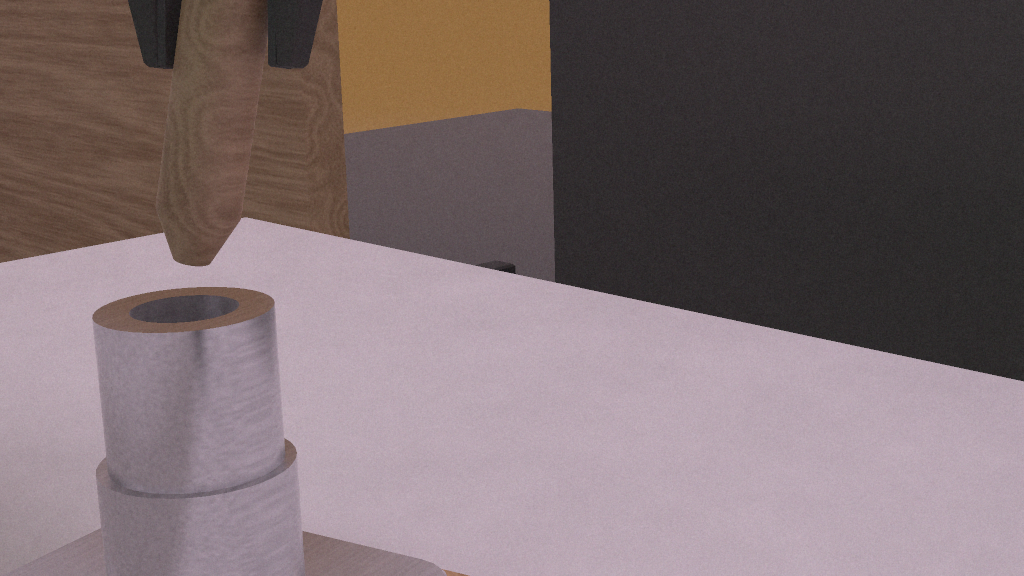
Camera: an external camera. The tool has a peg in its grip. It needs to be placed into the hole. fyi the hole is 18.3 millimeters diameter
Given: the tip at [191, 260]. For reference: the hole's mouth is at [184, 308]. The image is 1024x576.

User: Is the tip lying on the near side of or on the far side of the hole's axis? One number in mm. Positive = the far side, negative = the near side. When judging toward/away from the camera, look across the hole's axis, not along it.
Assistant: +4.7
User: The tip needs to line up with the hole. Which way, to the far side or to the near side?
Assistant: Near side
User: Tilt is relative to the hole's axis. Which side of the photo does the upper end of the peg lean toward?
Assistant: The right.
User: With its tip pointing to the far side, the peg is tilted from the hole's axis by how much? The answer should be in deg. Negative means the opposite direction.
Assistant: +6
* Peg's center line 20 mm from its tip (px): [207, 147]
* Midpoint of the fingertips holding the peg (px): [226, 67]
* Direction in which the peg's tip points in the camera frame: [-0.19, 0.94, 0.28]
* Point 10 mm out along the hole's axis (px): [179, 250]
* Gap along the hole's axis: 7.2 mm
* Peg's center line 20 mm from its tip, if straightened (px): [182, 144]
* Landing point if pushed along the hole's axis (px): [195, 300]
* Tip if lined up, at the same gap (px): [181, 267]
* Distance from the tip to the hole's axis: 5.1 mm
